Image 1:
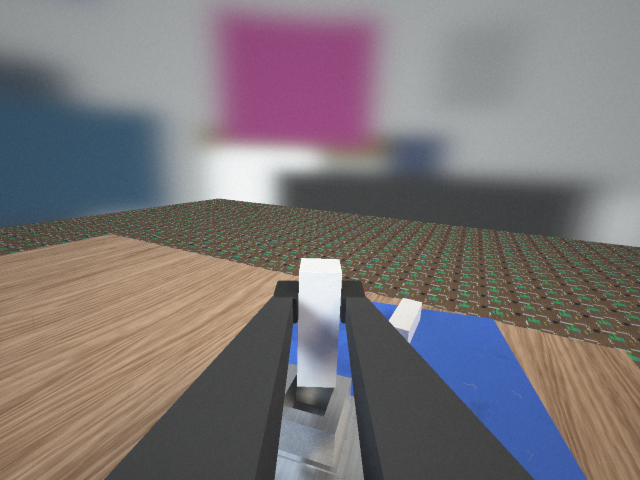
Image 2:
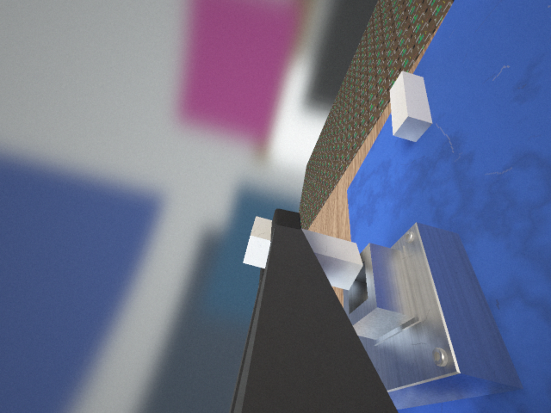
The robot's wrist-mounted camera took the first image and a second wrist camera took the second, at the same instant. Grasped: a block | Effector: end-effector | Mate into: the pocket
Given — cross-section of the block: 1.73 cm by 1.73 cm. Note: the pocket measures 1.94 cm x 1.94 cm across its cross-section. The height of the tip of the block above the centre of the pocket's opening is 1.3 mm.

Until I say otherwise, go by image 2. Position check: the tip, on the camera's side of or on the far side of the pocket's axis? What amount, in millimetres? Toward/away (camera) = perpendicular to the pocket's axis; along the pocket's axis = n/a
6.6 mm to the far side
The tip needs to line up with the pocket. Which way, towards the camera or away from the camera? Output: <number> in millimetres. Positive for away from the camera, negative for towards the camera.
-6.6
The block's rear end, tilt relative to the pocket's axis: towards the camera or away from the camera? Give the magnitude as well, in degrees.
0°
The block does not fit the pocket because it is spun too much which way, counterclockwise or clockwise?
counterclockwise
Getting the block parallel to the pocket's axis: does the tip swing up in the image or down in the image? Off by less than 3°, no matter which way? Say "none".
none
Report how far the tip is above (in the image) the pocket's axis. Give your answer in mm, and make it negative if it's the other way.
9.6
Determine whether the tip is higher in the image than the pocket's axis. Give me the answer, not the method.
Yes
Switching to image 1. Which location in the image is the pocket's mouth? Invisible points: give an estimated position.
(308, 393)
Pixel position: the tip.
(316, 374)
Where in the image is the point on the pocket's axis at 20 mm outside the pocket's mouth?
(309, 354)
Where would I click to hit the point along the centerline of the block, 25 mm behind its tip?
(318, 327)
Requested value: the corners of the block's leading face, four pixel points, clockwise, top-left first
(299, 361), (333, 362), (335, 387), (297, 386)
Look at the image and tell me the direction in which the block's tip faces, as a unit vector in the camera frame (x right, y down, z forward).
[-0.03, 0.97, 0.26]
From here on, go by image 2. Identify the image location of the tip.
(352, 266)
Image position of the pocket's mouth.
(356, 287)
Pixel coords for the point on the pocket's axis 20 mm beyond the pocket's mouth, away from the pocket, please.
(317, 277)
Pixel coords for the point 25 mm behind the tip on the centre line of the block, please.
(306, 253)
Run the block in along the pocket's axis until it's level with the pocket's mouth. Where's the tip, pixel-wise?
(355, 266)
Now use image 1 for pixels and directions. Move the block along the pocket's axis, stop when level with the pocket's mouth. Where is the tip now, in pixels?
(316, 376)
